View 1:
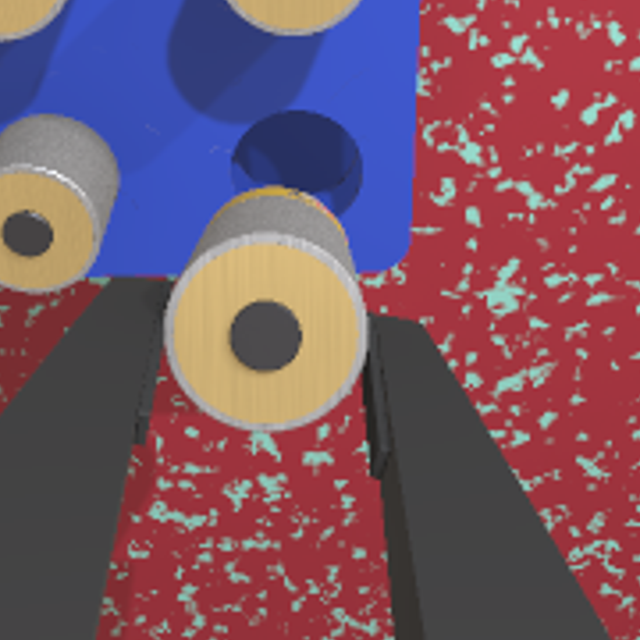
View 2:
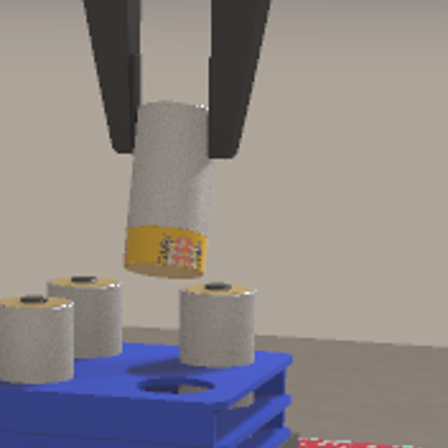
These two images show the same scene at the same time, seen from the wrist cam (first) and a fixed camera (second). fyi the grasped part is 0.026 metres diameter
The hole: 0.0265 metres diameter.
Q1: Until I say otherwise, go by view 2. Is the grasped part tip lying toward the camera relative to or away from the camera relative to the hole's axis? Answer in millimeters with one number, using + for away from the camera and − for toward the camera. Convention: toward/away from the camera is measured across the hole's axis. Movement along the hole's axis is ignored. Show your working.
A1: View 2: tip at [163, 271], hole at [174, 385]
View 1: tip at [274, 262], hole at [296, 172]
Let g be the gap along the axis, d the offset away from view 2's camera, and s the offset to the right in view 2
s ≈ -4.0 mm
In view 2 it looks 35.6 mm out along the axis: 0.98 g + 0.19 d = 35.6
In view 1 it looks 15.2 mm out along the axis: 0.41 g - 0.87 d - 0.27 s = 15.2
Solving: g = 36.2 mm, d = 0.8 mm
So: 0.8

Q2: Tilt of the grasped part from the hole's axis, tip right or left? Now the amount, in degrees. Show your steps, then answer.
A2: Tip at [163, 271]
50 mm back along its center line: [179, 112]
If it were straight, that would be at [164, 106]
The difference has a component of 14.6 px right
At about 3.19 px/mm, that's 14.6 / 3.19 = 4.6 mm
Its rear end leans asin(4.6 / 50) = 5° that way, so its tip points left
So: 5 degrees left

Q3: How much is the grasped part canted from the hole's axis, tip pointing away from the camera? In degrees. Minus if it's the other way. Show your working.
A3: If it were straight, the grasped part would be seen about 82° from end-on
It's seen about 100° from end-on
Its rear end leans 100 - 82 = 18° away from the camera, so its tip points toward the camera
So: -18
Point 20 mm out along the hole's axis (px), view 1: [297, 218]
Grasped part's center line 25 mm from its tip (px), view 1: [270, 293]
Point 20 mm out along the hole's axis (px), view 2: [175, 323]
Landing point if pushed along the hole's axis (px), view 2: [162, 384]
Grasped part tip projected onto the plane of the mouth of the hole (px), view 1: [276, 174]

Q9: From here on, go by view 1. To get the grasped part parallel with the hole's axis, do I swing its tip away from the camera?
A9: No

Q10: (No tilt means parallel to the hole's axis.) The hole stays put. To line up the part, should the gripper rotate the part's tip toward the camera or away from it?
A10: Rotate the tip 19° toward the camera.
